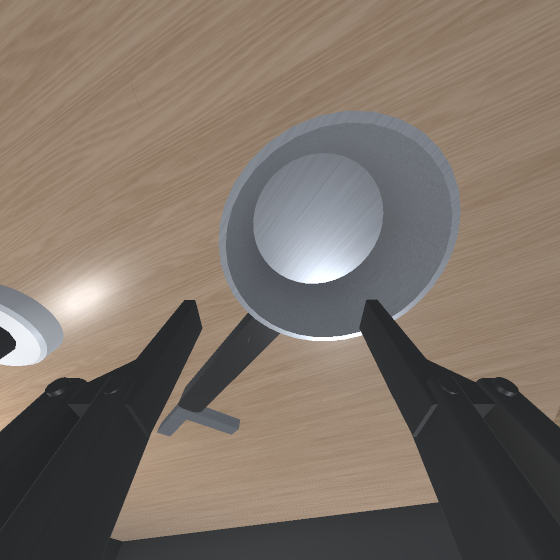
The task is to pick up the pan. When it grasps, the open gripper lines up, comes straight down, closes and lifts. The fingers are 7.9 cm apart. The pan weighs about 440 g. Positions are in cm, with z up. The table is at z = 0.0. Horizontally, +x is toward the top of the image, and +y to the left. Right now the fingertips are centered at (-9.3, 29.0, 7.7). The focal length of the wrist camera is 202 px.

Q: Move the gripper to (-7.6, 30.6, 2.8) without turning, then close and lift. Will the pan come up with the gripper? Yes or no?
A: Yes

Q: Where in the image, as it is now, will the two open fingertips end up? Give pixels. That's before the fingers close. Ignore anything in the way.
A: (195, 246) and (316, 246)

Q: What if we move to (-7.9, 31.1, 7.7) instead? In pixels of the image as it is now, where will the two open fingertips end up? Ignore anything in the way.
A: (145, 290) and (320, 289)

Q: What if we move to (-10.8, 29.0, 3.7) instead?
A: (223, 294) and (337, 293)
